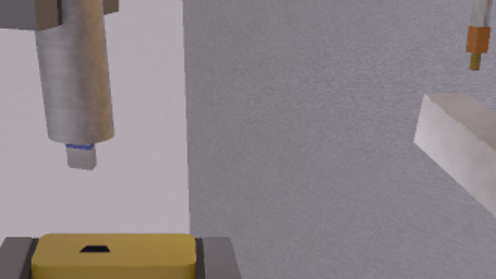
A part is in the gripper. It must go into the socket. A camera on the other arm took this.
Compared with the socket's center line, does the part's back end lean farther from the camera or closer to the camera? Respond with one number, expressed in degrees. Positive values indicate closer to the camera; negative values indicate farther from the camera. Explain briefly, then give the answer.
If it were straight, the part would be seen about 72° from end-on
It's seen about 71° from end-on
Its back end leans 72 - 71 = 1° closer to the camera, so its tip points farther from the camera
Answer: 1

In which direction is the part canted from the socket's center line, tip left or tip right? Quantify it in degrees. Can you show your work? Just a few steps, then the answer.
Tip at [84, 166]
20 mm back along its center line: [71, 46]
If it were straight, that would be at [78, 45]
The difference has a component of 7.2 px left
At about 6.37 px/mm, that's 7.2 / 6.37 = 1.1 mm
Its back end leans asin(1.1 / 20) = 3° that way, so its tip points right
Answer: Right, 3°

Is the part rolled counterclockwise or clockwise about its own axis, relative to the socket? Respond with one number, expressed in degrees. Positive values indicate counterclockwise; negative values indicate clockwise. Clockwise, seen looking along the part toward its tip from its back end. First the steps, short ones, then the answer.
Across its tip, its midline runs from [73, 164] to [96, 168]
Matched to the socket, that would run from [70, 167] to [98, 165]
So it's rolled about 28° clockwise
Answer: -28
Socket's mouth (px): [95, 248]
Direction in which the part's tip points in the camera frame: [0.05, 0.88, 0.46]
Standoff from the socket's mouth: 15.9 mm
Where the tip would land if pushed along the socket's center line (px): [89, 252]
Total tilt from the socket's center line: 3°
